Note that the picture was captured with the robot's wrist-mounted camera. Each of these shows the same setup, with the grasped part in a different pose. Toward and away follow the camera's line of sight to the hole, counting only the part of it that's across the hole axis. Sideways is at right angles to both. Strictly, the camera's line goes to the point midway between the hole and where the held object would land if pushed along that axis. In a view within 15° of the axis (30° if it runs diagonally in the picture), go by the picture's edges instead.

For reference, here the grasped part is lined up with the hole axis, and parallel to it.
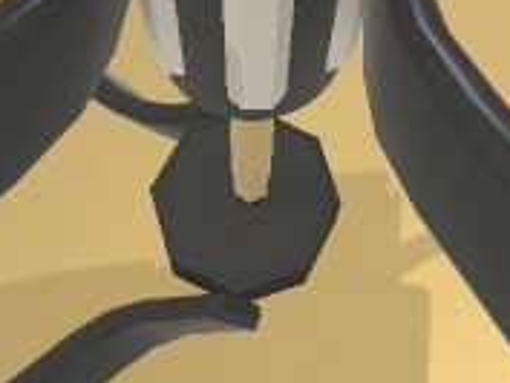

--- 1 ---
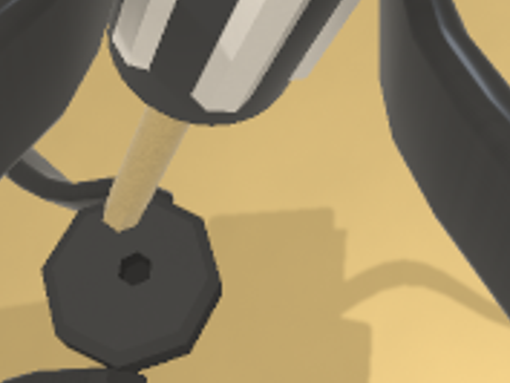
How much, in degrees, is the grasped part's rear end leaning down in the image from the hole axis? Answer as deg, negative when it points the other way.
-4
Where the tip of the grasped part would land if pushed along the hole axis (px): [137, 255]
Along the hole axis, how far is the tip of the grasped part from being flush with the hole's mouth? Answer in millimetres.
Can't tell exactly when looking along the axis: probably 25 to 48 mm. A look from the side would help.

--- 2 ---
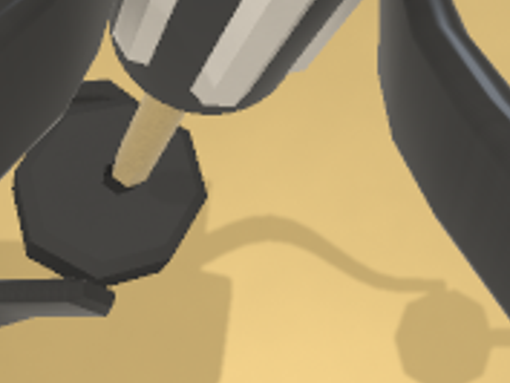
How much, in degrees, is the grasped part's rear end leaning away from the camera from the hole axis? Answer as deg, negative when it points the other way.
0
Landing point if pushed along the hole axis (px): [123, 183]
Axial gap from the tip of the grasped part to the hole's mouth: 9 mm

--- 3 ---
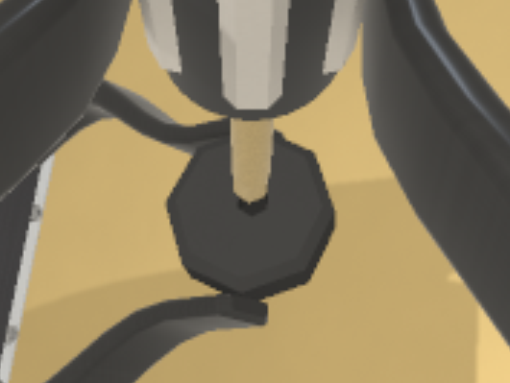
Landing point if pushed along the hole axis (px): [262, 222]
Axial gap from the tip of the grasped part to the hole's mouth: 26 mm

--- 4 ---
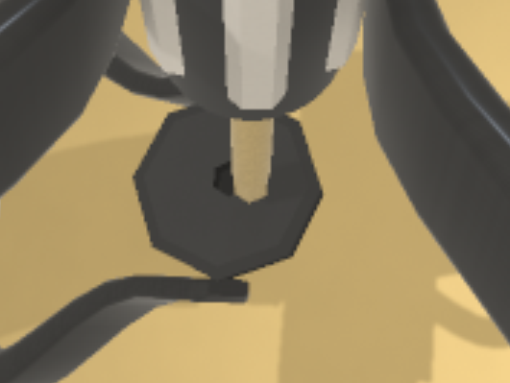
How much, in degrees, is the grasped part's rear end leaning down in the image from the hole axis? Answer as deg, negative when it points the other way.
-11
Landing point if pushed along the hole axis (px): [252, 187]
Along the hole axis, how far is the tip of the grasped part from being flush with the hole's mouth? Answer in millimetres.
Can't tell exactly when looking along the axis: probably 0 to 18 mm. A look from the side would help.

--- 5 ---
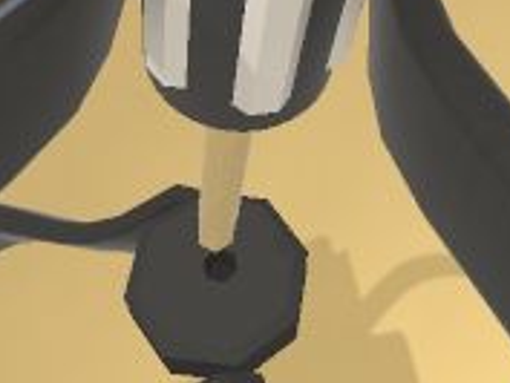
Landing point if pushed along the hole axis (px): [220, 265]
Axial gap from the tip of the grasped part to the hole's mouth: 17 mm

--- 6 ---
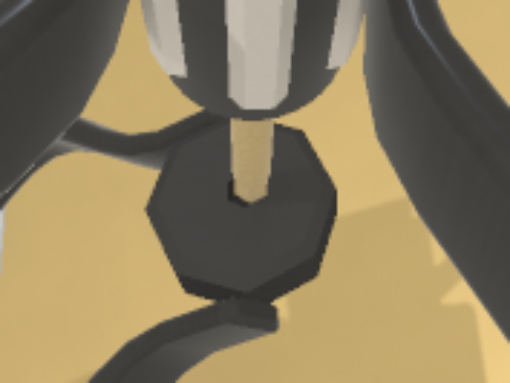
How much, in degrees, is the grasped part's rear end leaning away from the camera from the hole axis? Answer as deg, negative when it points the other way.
-6
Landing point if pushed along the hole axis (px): [252, 190]
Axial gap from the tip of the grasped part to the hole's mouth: 2 mm

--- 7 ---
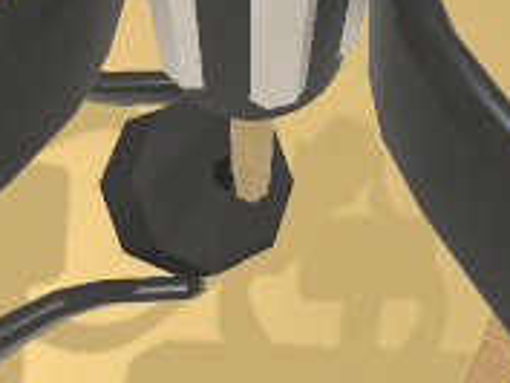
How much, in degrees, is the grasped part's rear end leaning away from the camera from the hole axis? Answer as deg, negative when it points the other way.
-30
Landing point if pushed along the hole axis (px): [227, 191]
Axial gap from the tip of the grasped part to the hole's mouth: 9 mm
